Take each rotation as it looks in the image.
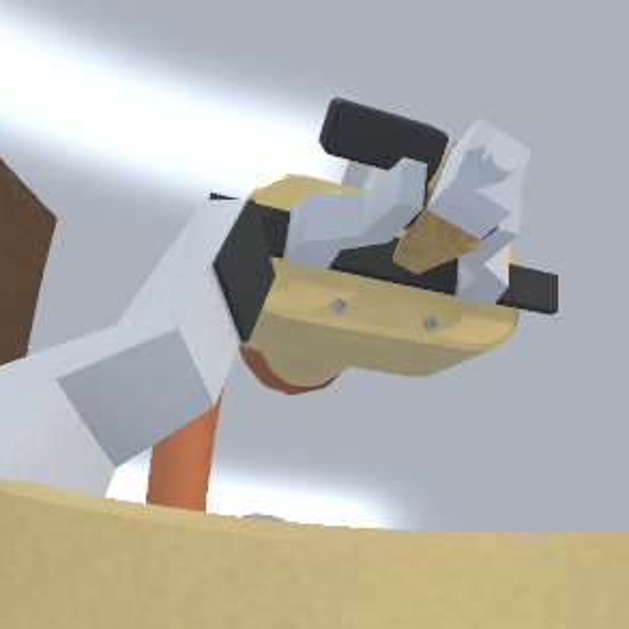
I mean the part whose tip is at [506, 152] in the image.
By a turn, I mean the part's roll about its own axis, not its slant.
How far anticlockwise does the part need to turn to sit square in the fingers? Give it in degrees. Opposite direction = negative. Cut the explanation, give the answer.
+17
